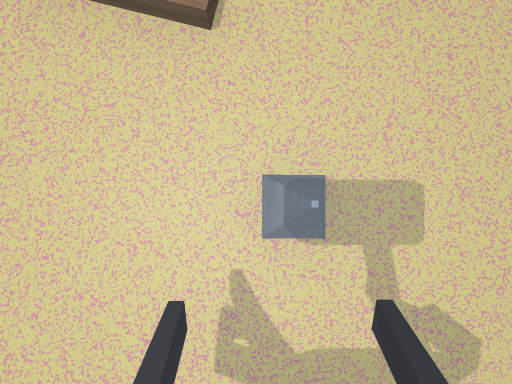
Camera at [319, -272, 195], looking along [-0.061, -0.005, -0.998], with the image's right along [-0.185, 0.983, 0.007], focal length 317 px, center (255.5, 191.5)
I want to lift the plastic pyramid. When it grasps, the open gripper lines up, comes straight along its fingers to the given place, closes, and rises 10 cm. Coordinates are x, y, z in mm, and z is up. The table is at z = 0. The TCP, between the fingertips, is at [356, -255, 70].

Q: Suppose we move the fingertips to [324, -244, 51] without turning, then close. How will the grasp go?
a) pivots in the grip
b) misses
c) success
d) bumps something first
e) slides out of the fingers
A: b

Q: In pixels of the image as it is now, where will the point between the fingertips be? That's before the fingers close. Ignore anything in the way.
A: [312, 235]

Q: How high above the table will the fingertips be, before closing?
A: 51 mm
